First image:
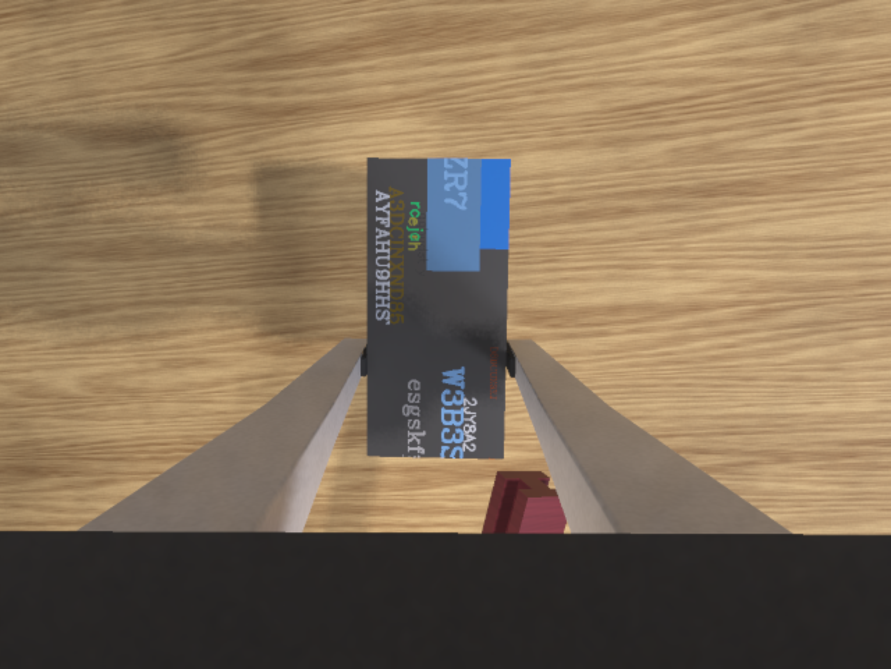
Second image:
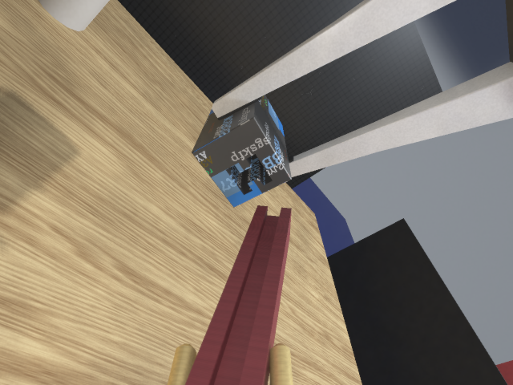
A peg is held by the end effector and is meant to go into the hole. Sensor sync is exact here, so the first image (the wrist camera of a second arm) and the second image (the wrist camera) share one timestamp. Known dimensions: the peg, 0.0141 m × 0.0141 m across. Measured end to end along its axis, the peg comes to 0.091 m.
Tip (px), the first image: (534, 483)
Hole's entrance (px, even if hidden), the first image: (457, 441)
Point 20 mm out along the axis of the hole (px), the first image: (456, 518)
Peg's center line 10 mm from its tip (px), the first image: (525, 519)
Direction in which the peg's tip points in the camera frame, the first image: [0.22, -0.96, -0.19]
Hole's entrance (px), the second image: (249, 175)
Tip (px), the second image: (273, 221)
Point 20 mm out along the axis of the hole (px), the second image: (247, 202)
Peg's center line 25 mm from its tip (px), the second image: (264, 256)
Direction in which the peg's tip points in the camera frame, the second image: [0.16, -0.40, 0.90]
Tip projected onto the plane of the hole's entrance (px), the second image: (273, 207)
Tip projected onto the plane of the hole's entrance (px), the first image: (536, 443)
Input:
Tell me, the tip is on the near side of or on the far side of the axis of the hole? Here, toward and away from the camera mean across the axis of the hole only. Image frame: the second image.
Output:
Far side
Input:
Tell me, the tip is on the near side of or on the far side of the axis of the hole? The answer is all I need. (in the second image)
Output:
Far side
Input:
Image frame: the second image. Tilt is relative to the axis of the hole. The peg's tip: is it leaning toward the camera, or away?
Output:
away
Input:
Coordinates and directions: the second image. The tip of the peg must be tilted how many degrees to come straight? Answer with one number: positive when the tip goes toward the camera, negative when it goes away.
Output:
+8°
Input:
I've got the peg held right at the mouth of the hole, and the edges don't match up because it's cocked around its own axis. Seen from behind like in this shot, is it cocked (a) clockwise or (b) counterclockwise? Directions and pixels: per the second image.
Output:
a
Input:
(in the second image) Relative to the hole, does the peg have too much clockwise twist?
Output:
Yes.
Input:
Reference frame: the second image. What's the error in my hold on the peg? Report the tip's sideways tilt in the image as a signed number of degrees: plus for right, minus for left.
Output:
10°
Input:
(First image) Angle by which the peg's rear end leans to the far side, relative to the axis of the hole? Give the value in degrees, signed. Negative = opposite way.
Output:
+4
